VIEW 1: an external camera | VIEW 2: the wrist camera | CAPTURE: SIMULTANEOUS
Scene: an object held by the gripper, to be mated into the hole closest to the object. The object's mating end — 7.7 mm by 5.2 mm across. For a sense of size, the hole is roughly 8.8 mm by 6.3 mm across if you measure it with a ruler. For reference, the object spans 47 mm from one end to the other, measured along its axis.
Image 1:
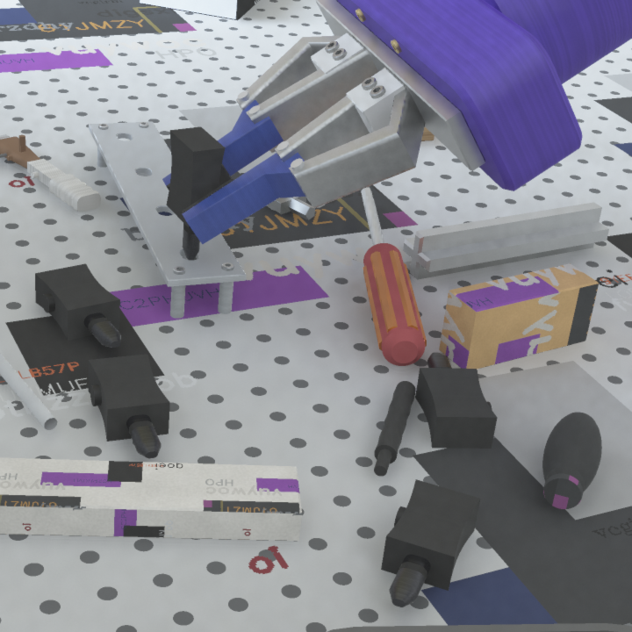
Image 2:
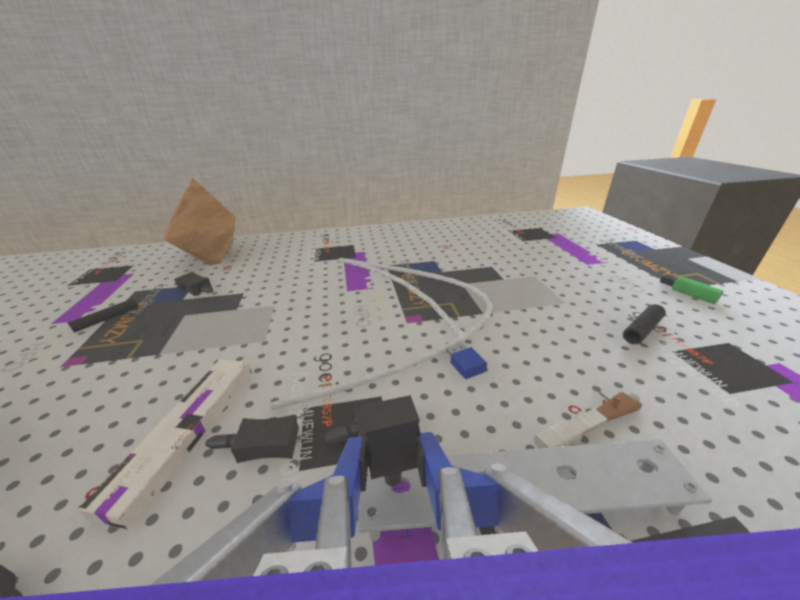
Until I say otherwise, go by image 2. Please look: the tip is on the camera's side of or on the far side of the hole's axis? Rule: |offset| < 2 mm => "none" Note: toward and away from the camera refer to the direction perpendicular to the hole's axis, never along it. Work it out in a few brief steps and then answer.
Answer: Image 2: tip at (393, 484), hole at (400, 484)
Image 1: tip at (190, 258), hole at (189, 254)
Let g be the gap along the axis, d the offset away from image 2's camera, and s the offset to the right in image 2
s ≈ -3.2 mm
In image 2 it looks 0.5 mm out along the axis: 0.49 g + 0.87 d + 0.02 s = 0.5
In image 1 it looks -1.4 mm out along the axis: 0.89 g - 0.12 d + 0.44 s = -1.4
Solving: g = 0.1 mm, d = 0.6 mm
=> none

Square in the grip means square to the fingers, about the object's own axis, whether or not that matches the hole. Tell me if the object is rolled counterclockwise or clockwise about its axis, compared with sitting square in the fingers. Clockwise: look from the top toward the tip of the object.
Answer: Counterclockwise

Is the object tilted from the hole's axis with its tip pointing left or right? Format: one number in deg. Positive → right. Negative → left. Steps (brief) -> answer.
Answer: Tip at (393, 484)
30 mm back along its center line: (390, 441)
If it were straight, that would be at (391, 441)
The difference has a component of 0.1 px left
At about 2.53 px/mm, that's 0.1 / 2.53 = 0.0 mm
Its top leans asin(0.0 / 30) = 0° that way
=> 0

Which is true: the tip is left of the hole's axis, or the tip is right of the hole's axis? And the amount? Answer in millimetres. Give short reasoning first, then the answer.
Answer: Tip at (393, 484), hole at (400, 484)
Gap along the axis ≈ 0.2 mm
Pushed straight in, it lands at (393, 484)
Its miss has a component of 7.3 px left
Scale that way ≈ 2.26 px/mm
Offset = 7.3 / 2.26 = 3.2 mm
=> Left, 3.2 mm

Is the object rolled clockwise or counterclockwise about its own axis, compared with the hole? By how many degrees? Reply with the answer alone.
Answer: Counterclockwise, 10°

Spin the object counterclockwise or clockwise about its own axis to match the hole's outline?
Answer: Clockwise

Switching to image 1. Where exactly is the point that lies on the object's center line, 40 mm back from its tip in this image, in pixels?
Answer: (196, 157)

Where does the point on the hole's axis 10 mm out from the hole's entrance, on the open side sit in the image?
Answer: (190, 230)

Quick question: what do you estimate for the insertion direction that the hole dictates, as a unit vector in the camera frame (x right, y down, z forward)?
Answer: [-0.09, 0.86, 0.49]

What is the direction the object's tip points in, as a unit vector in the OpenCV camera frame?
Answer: [-0.09, 0.86, 0.49]

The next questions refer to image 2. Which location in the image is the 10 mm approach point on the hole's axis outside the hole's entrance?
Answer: (400, 471)

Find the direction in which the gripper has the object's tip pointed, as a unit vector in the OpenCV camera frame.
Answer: [0.03, 0.85, 0.53]

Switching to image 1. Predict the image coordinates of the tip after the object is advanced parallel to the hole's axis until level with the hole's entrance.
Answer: (190, 258)
